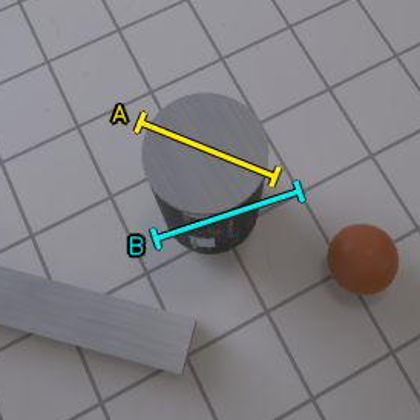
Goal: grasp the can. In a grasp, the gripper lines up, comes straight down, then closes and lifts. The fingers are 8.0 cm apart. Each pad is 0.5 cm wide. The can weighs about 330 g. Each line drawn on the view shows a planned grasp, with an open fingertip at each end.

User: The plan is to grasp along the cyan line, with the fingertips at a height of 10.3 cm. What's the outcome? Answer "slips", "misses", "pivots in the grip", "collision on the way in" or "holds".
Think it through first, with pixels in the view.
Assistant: Open fingertips: (155, 238) and (299, 191)
Way in: clear.
The fingers overlap it by 1.9 cm from their tips.
They meet a corner or a slope.
That's too steep for friction to hold.
Answer: slips
